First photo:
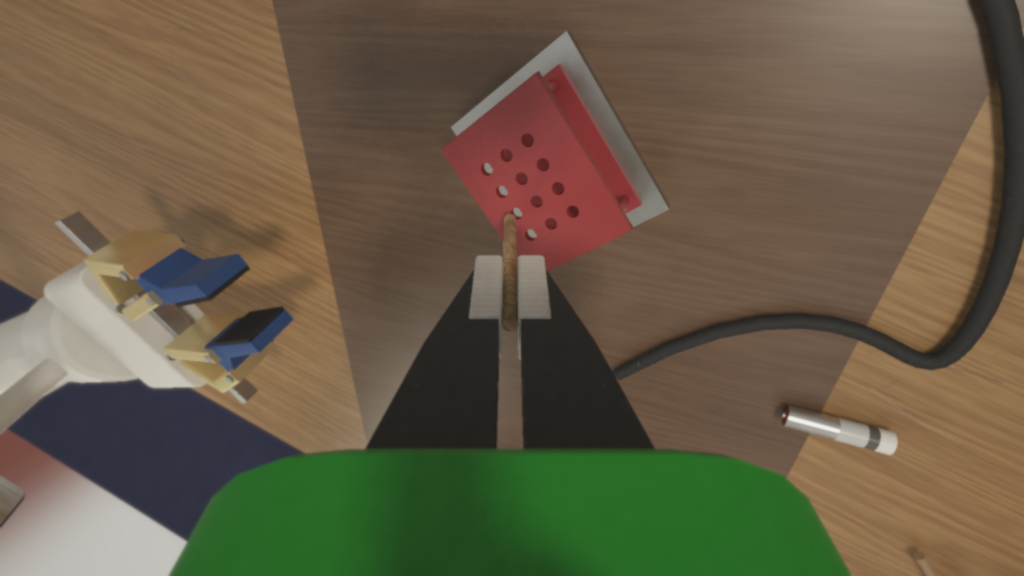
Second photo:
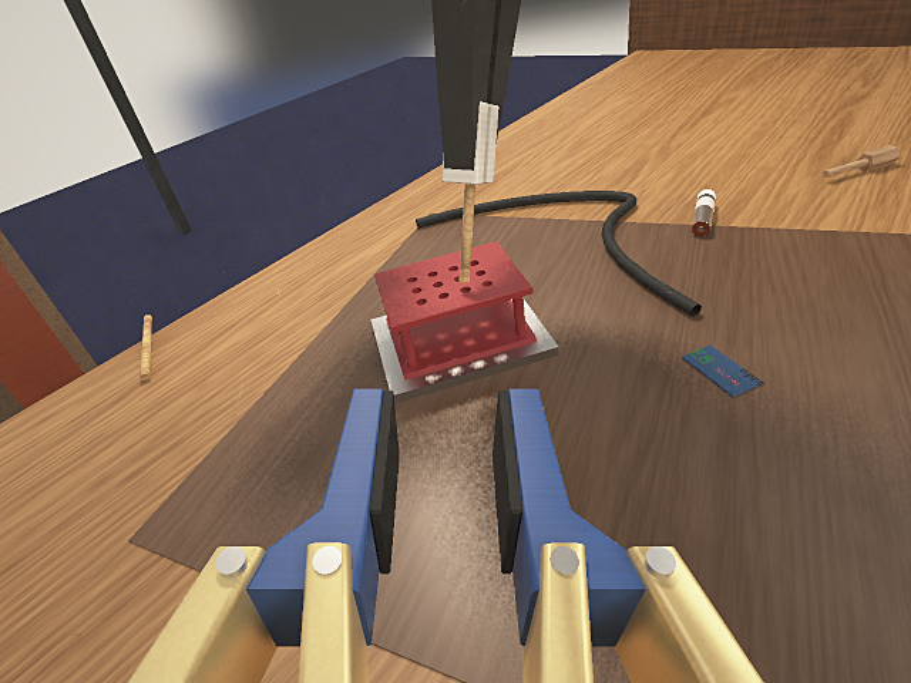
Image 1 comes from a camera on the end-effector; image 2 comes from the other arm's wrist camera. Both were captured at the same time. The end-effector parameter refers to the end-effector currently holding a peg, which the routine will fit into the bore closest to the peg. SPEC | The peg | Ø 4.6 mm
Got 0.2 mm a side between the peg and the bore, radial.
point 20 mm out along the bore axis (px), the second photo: [459, 251]
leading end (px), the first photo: [510, 219]
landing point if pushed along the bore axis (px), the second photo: [465, 290]
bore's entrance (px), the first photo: [516, 213]
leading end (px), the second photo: [464, 281]

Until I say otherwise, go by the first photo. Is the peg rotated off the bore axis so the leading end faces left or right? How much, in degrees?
left, 21°

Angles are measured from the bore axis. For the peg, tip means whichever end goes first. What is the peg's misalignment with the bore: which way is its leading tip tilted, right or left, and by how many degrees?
Left, 21 degrees
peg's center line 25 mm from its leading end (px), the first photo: [510, 251]
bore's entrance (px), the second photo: [465, 289]
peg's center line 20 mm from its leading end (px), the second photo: [466, 236]

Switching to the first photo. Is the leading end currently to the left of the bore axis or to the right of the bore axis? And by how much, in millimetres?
left, 0.8 mm

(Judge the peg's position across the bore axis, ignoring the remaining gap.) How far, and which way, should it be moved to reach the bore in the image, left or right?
0.8 mm right
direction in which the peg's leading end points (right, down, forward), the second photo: [-0.05, 0.94, 0.33]
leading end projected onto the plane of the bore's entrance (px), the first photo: [514, 214]
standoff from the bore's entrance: 5.1 mm
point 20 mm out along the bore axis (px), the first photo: [497, 233]

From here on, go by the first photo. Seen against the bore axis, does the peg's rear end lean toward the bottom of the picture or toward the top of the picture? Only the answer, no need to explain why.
down
